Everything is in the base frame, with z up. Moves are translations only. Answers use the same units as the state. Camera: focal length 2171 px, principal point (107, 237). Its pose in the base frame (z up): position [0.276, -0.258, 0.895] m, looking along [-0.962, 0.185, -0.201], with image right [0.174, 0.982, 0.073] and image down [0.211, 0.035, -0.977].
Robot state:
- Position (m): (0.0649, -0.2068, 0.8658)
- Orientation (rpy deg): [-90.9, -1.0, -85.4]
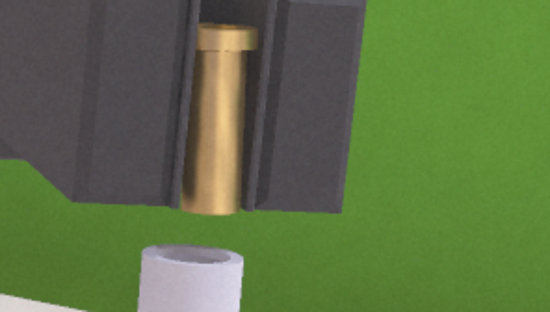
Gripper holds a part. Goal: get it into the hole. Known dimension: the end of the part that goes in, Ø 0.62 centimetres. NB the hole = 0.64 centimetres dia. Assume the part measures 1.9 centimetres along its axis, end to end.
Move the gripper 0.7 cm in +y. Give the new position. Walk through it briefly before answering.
Now at (0.0649, -0.2068, 0.8658)
Move by (0.0000, 0.0070, 0.0000)
x: 0.0649 + 0.0000 = 0.0649
y: -0.2068 + 0.0070 = -0.1998
z: 0.8658 + 0.0000 = 0.8658
Final answer: (0.0649, -0.1998, 0.8658)
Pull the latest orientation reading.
[-90.9, -1.0, -85.4]
